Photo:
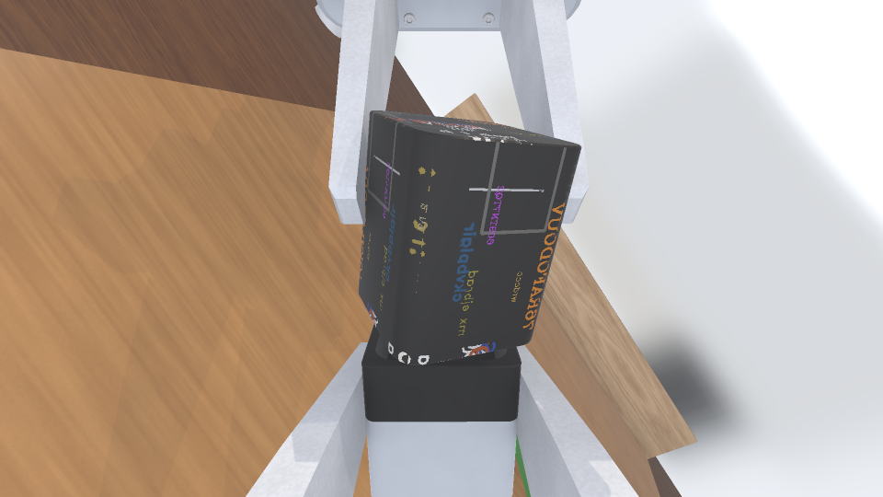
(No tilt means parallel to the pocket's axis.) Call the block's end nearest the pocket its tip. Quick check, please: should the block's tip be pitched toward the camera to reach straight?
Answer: Yes

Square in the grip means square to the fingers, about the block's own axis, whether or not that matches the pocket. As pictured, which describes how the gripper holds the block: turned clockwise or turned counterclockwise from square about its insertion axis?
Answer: It's held turned counterclockwise from square.

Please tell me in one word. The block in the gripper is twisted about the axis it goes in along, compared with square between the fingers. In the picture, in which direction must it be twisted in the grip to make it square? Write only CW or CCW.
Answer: CW

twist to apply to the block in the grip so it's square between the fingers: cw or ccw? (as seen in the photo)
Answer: cw

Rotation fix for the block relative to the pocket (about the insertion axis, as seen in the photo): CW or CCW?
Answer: CW

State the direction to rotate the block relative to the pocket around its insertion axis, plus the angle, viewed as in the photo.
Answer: clockwise, 25.5°

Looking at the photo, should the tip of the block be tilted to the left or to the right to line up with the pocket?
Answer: To the right.

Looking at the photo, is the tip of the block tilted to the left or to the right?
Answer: To the left.

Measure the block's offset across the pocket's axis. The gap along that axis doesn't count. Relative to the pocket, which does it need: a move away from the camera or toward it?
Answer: away
